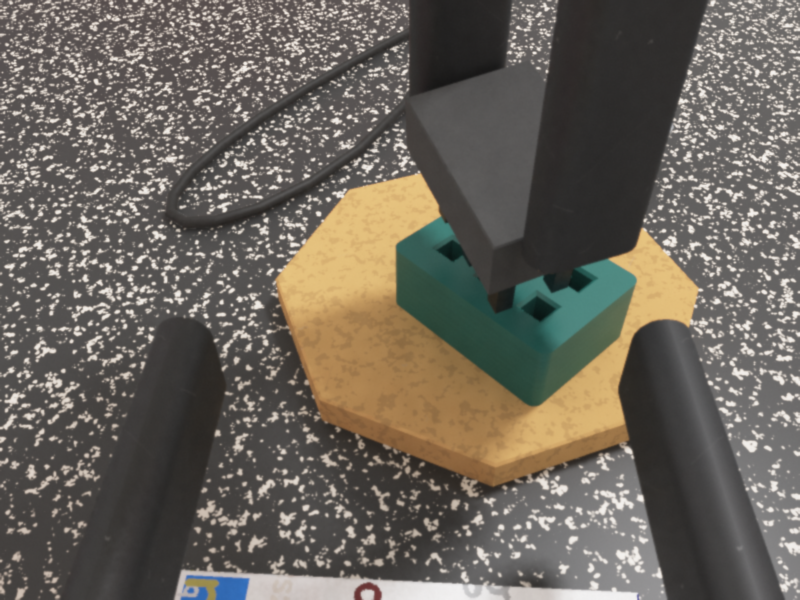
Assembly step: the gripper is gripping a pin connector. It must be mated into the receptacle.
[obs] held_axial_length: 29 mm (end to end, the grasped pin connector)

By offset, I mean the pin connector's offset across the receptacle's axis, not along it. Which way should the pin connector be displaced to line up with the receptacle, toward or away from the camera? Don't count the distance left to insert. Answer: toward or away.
away
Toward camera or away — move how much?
3.8 mm away from the camera.
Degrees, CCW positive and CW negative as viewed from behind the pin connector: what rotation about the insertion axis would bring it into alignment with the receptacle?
21°
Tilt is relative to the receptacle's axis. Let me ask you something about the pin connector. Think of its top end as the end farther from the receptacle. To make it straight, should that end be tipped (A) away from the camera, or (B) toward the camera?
A
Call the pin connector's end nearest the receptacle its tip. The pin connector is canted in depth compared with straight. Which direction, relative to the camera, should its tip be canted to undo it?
Toward the camera
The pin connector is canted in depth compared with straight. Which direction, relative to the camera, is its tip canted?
Away from the camera
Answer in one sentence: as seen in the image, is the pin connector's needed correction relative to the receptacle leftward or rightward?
Its needed correction is rightward.
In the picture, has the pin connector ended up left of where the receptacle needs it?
Yes
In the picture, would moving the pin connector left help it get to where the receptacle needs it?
No
